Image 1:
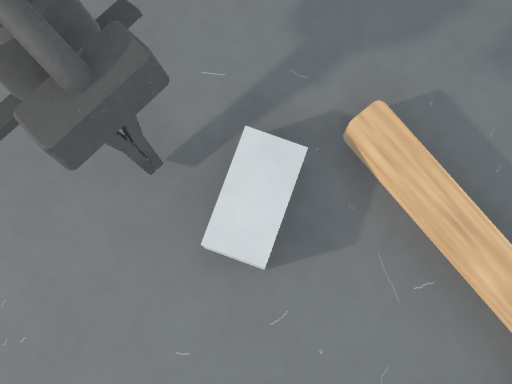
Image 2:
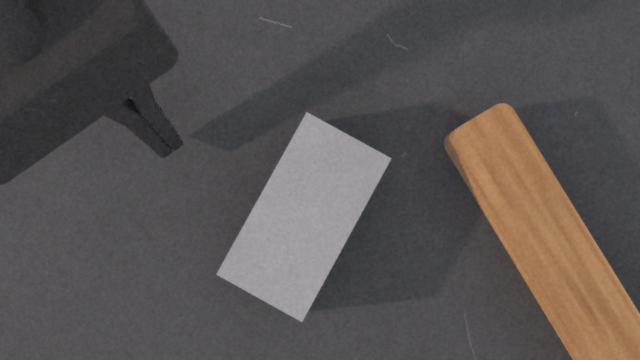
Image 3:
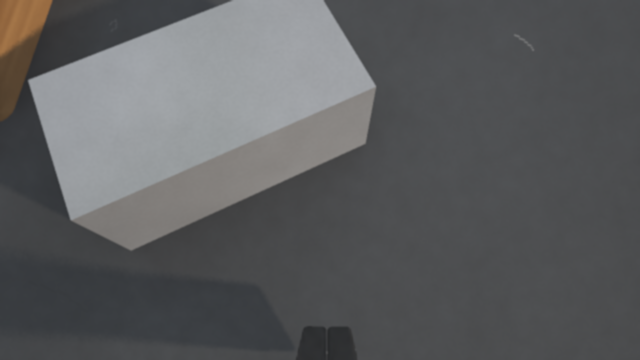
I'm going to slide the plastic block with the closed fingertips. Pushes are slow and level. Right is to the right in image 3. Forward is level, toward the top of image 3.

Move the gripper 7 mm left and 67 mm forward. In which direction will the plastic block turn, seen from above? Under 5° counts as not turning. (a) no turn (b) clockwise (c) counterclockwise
c

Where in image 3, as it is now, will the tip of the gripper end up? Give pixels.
(301, 106)

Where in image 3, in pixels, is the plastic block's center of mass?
(215, 115)
